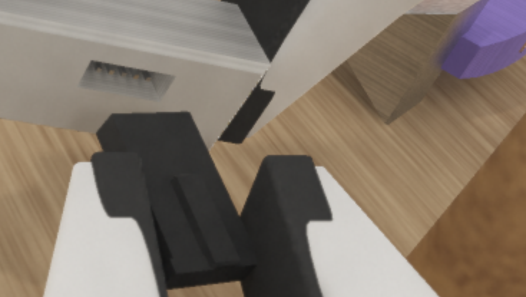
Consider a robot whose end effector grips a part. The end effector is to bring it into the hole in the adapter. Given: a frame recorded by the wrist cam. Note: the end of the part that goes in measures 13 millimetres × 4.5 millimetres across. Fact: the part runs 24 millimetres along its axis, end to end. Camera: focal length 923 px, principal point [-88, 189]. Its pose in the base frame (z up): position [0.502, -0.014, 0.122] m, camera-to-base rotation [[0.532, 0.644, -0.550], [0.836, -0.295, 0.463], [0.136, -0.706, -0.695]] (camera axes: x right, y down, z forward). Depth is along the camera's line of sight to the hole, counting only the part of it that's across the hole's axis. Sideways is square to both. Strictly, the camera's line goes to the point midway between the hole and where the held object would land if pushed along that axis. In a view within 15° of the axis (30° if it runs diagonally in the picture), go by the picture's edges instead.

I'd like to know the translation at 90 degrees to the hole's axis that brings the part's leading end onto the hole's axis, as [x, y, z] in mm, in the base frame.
[0.0, 0.0, -0.2]
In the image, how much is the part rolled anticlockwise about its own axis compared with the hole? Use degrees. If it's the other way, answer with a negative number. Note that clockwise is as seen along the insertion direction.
0
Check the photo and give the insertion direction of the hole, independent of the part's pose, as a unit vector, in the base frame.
[-0.89, 0.45, 0.02]
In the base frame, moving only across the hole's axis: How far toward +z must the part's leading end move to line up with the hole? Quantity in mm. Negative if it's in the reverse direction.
0
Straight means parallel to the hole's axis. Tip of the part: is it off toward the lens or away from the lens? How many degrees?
Toward the lens, 17°
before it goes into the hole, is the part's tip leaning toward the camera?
yes
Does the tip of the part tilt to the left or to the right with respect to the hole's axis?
left
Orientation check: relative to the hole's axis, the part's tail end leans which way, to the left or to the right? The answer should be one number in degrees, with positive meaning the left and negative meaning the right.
-3
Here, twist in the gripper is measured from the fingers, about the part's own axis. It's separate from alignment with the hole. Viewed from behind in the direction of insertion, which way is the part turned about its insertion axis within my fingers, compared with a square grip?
Clockwise
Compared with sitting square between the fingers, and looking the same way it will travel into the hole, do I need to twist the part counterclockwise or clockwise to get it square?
counterclockwise
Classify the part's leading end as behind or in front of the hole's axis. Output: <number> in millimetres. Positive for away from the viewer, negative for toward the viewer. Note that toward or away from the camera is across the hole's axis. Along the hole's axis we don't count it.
0
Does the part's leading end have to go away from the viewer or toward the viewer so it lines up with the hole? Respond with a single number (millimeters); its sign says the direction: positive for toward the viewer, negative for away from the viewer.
0
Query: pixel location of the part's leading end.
[142, 120]
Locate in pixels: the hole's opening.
[126, 81]
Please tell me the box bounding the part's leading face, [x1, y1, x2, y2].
[94, 110, 188, 131]
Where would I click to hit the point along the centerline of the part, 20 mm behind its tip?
[199, 249]
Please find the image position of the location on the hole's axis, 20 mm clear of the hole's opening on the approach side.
[165, 181]
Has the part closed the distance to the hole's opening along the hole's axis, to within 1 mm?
no
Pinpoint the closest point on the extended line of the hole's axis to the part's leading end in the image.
[142, 121]
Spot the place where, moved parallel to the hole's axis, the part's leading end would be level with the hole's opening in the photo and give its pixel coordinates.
[126, 80]
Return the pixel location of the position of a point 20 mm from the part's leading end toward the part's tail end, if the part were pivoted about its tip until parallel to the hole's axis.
[184, 231]
